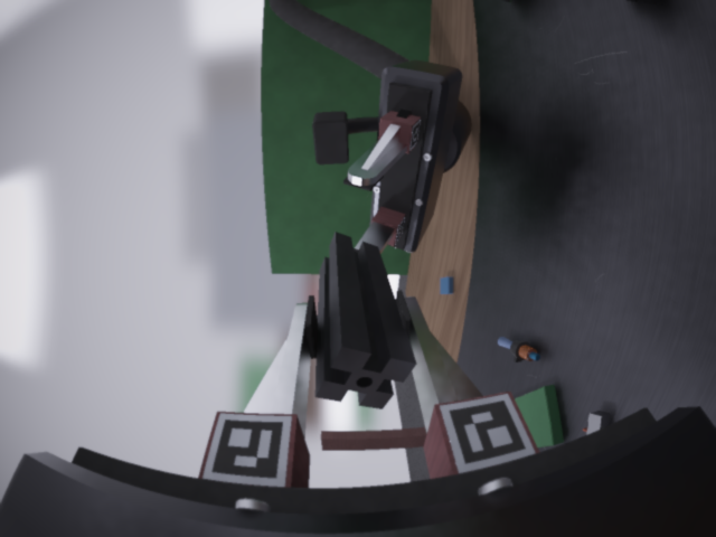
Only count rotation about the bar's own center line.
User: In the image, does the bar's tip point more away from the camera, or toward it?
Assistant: Away
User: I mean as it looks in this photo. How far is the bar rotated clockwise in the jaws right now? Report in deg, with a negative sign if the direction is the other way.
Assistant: 25
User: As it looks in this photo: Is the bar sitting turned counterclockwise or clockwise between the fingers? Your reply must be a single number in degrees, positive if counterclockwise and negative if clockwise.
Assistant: -25
